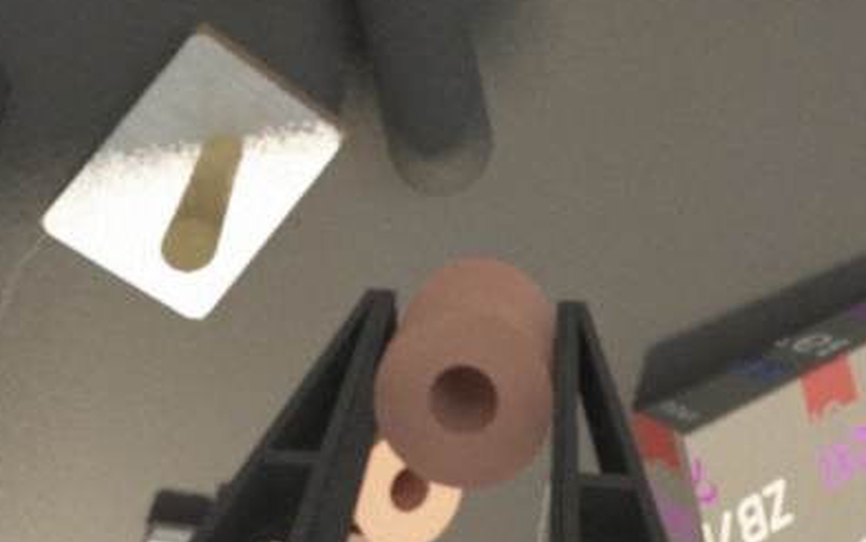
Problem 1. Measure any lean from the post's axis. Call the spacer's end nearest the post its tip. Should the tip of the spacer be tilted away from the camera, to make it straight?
No
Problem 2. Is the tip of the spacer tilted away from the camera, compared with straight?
Yes
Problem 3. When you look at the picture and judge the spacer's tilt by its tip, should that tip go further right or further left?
The tip should go further left.
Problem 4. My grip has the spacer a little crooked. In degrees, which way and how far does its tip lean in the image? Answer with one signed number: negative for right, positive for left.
-17°
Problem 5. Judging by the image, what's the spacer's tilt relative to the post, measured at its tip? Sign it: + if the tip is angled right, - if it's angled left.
17°
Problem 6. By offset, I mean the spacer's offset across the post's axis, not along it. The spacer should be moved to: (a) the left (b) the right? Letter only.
a
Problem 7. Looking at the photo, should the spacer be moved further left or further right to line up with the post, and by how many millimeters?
Further left, 38.7 mm
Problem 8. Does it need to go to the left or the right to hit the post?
left
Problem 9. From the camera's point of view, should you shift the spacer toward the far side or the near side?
The near side
